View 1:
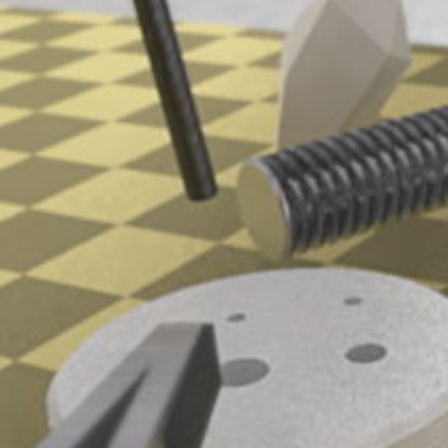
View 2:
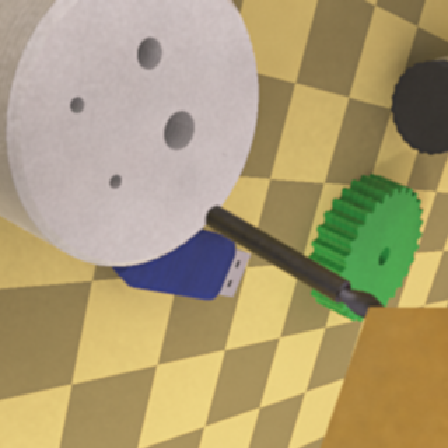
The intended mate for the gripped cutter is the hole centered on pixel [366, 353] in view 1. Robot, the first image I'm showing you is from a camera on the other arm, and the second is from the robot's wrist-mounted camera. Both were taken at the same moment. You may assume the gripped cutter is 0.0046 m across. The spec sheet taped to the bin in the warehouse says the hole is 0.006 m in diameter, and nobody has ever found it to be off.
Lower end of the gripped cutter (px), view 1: (203, 197)
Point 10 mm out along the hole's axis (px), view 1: (359, 289)
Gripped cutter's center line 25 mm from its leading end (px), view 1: (157, 28)
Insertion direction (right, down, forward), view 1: [0.06, 0.92, 0.38]
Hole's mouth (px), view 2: (149, 53)
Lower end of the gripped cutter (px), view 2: (211, 215)
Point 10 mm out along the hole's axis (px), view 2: (188, 68)
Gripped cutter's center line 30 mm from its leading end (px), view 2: (337, 289)
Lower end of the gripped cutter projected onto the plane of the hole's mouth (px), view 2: (133, 177)
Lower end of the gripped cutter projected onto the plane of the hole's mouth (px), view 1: (223, 331)

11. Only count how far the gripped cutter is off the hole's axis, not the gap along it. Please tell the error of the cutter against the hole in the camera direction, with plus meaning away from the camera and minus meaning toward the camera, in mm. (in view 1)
+13.7 mm

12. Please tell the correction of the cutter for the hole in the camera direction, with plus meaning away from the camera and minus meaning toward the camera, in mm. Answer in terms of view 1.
-13.7 mm

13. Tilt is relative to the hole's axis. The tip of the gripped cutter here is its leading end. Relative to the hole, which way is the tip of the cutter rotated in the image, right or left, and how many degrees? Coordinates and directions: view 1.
Right, 6 degrees

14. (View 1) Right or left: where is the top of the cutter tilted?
left

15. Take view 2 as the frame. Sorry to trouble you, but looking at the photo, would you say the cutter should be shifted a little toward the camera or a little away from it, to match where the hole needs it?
toward
